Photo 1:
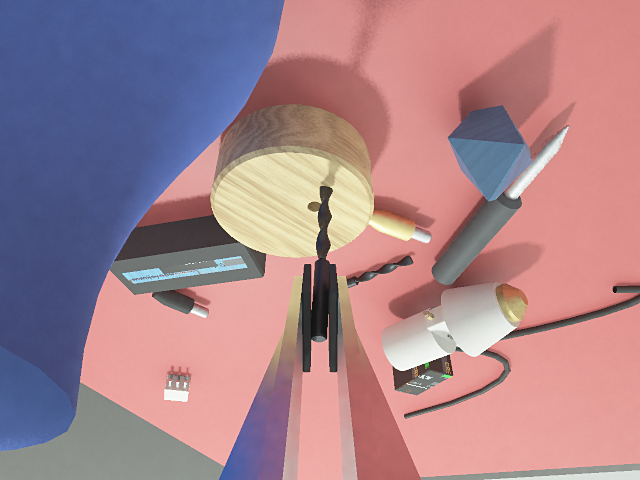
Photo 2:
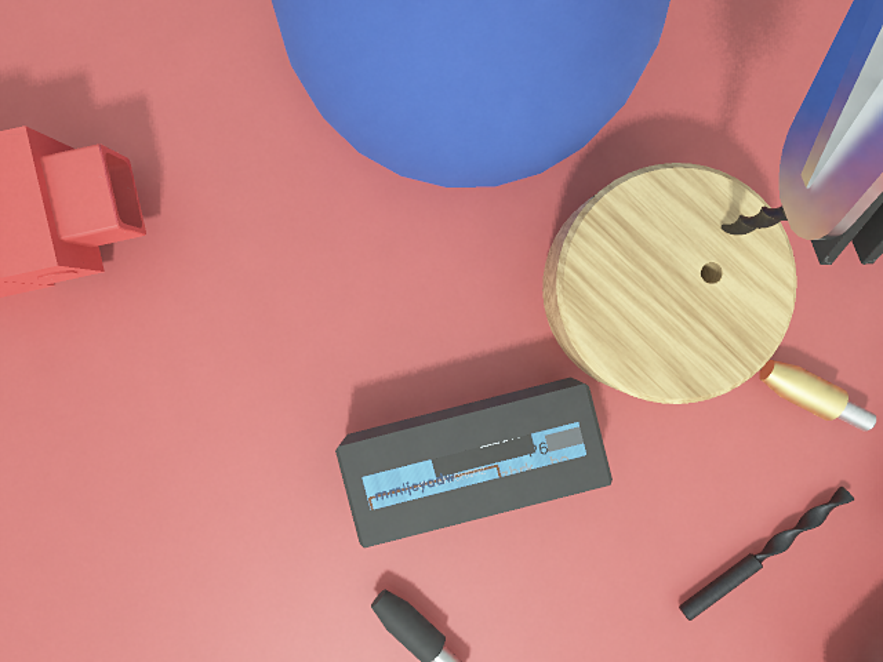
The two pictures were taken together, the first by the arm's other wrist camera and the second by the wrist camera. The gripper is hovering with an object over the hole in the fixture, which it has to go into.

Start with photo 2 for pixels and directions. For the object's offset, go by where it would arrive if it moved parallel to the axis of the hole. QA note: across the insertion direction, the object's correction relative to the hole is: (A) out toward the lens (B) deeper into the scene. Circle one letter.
A

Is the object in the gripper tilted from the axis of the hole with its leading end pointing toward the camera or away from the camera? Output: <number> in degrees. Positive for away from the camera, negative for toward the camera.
2.4

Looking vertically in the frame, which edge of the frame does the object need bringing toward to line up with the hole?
The bottom edge

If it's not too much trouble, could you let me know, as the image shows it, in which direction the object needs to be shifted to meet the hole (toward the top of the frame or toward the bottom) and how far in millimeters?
Toward the bottom of the frame, 9 mm

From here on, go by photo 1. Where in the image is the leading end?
(326, 188)

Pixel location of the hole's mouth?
(314, 206)

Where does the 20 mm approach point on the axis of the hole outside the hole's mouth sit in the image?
(314, 251)

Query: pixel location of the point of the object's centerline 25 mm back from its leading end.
(323, 247)

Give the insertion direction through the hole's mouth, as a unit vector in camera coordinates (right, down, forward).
[0.00, -0.78, 0.62]

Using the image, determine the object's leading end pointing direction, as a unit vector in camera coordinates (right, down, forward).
[0.04, -0.78, 0.62]

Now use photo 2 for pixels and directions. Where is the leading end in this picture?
(730, 228)

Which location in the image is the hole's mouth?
(711, 272)

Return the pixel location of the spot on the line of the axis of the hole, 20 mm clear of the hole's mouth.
(750, 266)

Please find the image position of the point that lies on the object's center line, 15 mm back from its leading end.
(757, 219)

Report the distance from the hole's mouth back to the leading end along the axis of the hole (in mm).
1 mm

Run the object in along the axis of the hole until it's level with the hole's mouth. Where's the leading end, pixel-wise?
(728, 229)

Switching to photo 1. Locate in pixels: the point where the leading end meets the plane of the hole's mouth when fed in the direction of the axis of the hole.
(326, 186)

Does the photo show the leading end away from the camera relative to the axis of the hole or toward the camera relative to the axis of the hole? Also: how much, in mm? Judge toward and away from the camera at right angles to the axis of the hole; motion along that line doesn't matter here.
toward, 10 mm

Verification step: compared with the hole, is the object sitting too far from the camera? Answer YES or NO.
NO
